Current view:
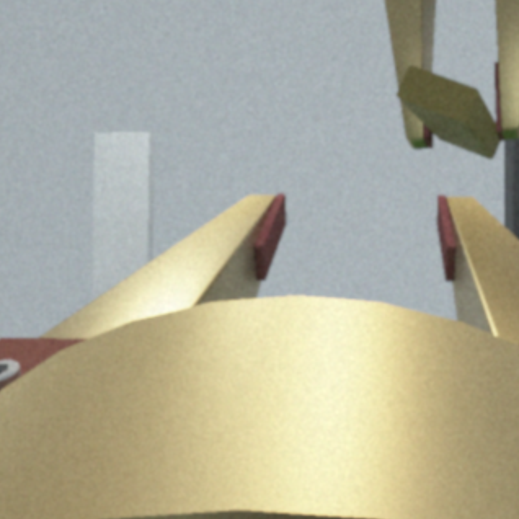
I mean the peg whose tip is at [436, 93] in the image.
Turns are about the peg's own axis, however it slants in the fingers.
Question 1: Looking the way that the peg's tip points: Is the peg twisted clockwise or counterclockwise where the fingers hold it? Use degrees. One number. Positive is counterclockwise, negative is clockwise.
27
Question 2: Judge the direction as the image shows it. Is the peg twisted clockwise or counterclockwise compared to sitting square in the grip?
clockwise
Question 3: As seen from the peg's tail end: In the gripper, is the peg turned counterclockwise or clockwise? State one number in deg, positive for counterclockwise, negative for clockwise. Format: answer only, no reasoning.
27
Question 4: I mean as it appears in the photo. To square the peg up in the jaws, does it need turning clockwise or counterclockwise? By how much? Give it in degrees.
27° counterclockwise
